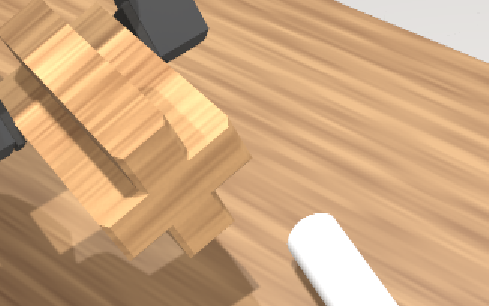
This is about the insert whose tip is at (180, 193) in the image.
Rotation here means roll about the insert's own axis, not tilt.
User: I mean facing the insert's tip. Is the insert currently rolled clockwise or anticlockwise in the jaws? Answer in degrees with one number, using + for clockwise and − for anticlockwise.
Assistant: -11

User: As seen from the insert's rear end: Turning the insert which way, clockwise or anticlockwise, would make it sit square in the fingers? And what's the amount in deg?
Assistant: anticlockwise, 11°

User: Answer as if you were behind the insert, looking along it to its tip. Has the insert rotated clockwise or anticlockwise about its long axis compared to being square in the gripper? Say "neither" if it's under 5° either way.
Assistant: clockwise

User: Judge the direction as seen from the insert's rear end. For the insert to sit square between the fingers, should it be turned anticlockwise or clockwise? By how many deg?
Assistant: anticlockwise, 11°
